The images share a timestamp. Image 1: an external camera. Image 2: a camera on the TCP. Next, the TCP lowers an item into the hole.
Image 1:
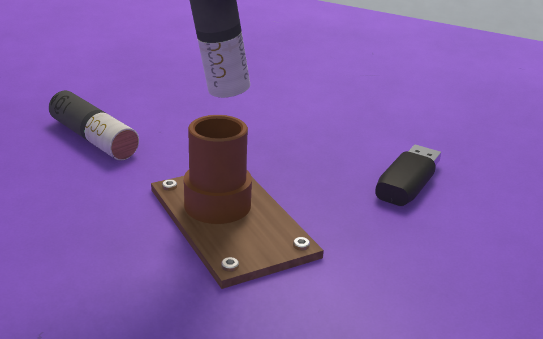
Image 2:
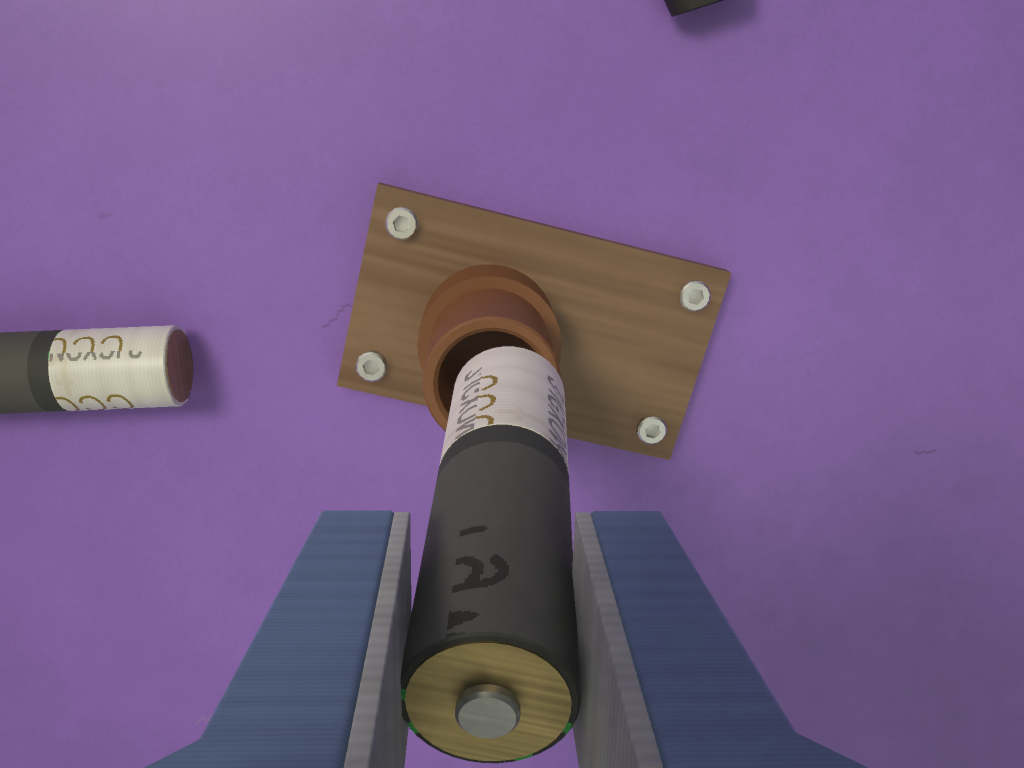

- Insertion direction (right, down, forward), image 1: [-0.04, 0.87, 0.50]
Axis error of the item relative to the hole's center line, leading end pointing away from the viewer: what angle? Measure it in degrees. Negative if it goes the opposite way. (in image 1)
+3.2
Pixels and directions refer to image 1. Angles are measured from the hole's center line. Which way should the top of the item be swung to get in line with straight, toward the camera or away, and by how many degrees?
Away from the camera, 3.2°
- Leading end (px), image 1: (229, 88)
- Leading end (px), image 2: (509, 395)
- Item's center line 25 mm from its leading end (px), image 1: (216, 17)
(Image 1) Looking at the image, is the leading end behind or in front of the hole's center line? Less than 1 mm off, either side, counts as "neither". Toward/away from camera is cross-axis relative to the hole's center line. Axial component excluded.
neither
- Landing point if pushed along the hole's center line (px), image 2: (505, 363)
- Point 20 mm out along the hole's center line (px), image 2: (495, 434)
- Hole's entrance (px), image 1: (218, 126)
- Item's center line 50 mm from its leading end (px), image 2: (488, 704)
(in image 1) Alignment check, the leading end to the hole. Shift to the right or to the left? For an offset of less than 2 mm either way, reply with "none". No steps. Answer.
Left
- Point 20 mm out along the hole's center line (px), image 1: (218, 72)
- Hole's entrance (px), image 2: (492, 384)
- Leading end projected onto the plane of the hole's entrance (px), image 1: (228, 126)
